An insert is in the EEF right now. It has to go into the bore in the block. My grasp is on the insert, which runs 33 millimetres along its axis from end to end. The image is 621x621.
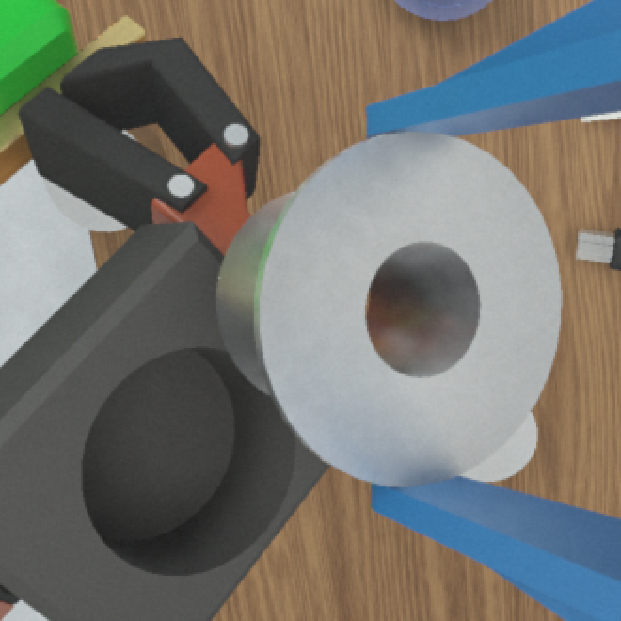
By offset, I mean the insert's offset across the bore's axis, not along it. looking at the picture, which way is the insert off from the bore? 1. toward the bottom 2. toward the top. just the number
2
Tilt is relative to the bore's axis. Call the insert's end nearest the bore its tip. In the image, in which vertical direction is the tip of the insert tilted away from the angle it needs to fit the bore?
Up
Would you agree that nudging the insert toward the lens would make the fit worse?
No
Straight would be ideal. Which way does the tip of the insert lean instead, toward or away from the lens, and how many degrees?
Away from the lens, 4°
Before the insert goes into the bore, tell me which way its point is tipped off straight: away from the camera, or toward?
Away
